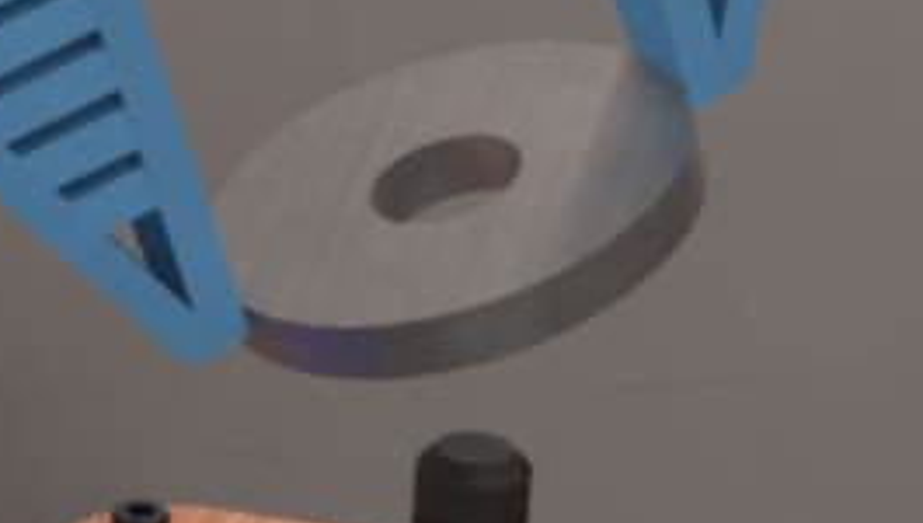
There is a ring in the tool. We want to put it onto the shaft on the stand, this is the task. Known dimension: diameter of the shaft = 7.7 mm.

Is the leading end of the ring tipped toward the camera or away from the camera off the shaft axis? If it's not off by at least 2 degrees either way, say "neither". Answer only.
away
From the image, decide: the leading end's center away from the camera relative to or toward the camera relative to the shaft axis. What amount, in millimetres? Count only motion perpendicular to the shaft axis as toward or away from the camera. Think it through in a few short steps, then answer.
Leading end at [463, 234], shaft at [475, 447]
Gap along the axis ≈ 14.9 mm
Pushed straight on, it lands at [448, 445]
Its miss has a component of 0.1 px away from the camera
Scale that way ≈ 6.36 px/mm
Offset = 0.1 / 6.36 = 0.0 mm
Final answer: 0.0 mm
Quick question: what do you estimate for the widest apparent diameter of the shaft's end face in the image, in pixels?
79 px
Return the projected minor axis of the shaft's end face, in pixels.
33 px
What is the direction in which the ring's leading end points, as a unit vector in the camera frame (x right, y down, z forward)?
[0.28, 0.82, 0.50]
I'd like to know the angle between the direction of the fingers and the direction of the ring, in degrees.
0 degrees
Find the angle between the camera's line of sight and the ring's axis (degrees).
60 degrees
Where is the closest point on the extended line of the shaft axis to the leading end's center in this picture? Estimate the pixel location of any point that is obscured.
[491, 236]
